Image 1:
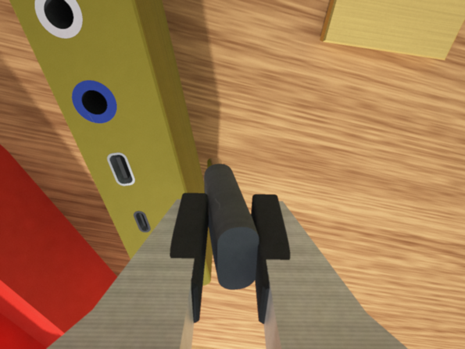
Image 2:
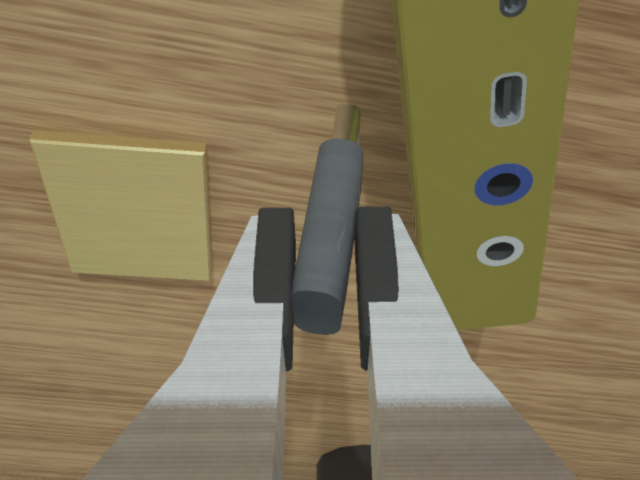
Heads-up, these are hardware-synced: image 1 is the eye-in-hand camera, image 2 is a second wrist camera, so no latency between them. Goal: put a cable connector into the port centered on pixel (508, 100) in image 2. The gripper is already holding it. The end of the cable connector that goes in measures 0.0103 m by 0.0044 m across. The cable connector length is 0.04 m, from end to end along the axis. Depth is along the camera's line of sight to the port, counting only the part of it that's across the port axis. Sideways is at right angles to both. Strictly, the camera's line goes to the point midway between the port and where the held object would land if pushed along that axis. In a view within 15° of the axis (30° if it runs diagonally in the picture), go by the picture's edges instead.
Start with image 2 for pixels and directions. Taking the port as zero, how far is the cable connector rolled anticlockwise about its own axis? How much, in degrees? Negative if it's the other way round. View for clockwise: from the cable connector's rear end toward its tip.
-10
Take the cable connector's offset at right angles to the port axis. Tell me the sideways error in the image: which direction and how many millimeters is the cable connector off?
Left, 29.8 mm
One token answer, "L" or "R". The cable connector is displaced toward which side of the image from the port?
L
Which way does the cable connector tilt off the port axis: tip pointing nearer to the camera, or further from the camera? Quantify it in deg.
5° nearer
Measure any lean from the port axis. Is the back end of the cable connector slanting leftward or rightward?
It slants leftward.
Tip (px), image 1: (214, 173)
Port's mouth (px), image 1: (121, 169)
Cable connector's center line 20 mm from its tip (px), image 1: (223, 205)
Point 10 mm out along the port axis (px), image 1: (110, 186)
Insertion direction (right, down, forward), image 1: [0.00, -0.52, 0.85]
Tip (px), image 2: (348, 123)
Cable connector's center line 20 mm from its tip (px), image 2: (334, 208)
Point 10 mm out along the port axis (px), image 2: (519, 133)
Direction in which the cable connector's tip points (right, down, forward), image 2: [0.15, -0.82, 0.55]
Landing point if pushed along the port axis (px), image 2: (347, 110)
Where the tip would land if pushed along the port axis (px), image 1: (215, 166)
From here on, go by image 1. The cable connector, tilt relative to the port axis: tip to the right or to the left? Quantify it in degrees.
5° left
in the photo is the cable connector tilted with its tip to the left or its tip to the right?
left
